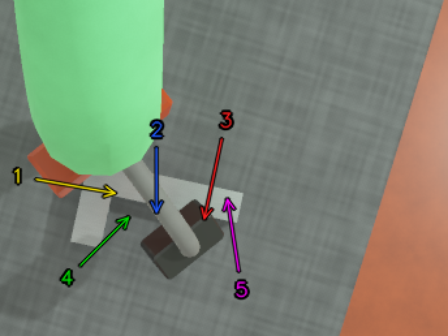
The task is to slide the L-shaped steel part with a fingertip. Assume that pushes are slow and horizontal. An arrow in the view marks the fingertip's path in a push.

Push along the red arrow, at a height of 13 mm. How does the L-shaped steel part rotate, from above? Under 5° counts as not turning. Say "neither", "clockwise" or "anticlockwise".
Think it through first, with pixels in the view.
The push goes from [221, 138] to [204, 218].
In the view, it goes mostly down.
The center of mass is at [144, 198].
The push's line passes right of the center of mass.
Pushing down, right of the center of mass, turns it clockwise.
Answer: clockwise
